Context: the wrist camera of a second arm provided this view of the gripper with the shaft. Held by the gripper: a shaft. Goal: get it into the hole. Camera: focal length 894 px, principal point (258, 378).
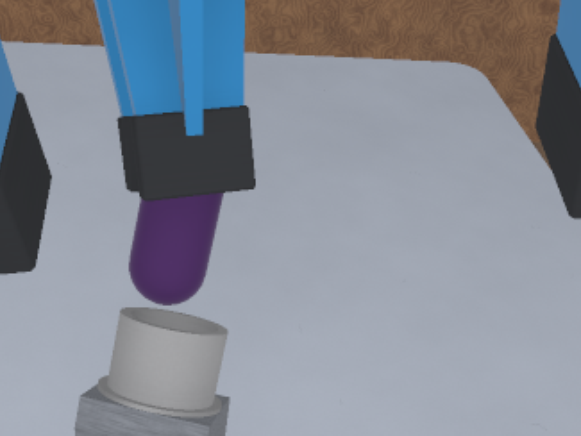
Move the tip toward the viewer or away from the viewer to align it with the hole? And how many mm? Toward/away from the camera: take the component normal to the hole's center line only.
Can't tell exactly from this view: somewhere between 2 mm toward and 8 mm away. A closer look or another angle would help.
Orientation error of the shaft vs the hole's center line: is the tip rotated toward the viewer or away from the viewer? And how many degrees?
4.9 degrees away
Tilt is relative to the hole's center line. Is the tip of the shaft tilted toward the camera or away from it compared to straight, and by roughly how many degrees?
Away from the camera, 4.9°
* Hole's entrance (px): (174, 320)
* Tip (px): (160, 302)
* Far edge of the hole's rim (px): (175, 313)
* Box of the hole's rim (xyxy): [130, 309, 218, 332]
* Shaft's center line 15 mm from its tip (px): (174, 234)
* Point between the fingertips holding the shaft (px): (187, 189)
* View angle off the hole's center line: 80.0 degrees
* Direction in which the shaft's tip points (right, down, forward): [-0.23, 0.93, 0.30]
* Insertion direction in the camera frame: [-0.21, 0.95, 0.22]
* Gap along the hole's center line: 4 mm
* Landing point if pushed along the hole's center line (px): (156, 321)
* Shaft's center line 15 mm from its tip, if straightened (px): (173, 233)
